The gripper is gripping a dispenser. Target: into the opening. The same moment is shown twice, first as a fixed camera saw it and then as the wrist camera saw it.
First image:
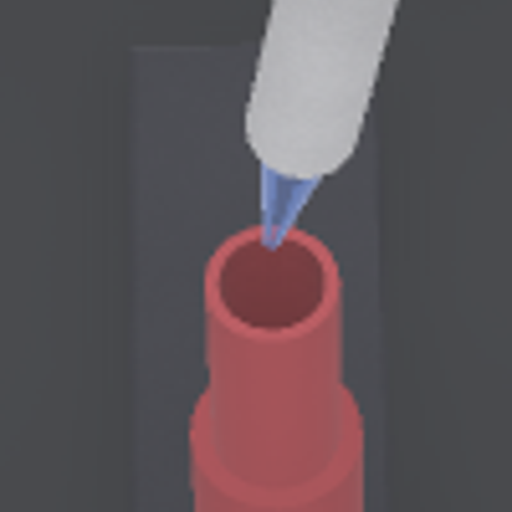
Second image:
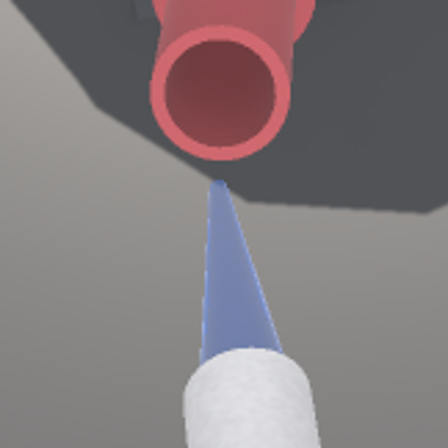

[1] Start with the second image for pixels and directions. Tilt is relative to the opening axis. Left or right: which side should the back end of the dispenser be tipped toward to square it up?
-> Left

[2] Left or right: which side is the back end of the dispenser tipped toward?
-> Right

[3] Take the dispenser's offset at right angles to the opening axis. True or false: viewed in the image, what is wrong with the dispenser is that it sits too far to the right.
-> True

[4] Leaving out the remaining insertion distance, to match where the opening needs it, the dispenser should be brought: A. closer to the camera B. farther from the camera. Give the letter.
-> A

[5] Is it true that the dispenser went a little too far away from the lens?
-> Yes

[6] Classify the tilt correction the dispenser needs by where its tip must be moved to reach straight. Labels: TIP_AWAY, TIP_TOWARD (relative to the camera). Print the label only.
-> TIP_AWAY

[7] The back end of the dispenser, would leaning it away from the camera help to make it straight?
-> No
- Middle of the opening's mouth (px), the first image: (272, 283)
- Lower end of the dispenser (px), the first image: (271, 241)
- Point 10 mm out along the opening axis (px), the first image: (270, 225)
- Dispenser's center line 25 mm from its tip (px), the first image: (299, 136)
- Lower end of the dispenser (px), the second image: (218, 187)
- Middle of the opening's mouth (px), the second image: (220, 94)
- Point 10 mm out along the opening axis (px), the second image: (214, 140)
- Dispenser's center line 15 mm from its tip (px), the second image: (233, 296)
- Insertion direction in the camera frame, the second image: [0.05, -0.59, 0.81]
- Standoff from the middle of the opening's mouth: 12 mm
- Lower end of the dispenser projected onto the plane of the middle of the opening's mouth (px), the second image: (225, 128)
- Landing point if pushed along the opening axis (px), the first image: (273, 312)
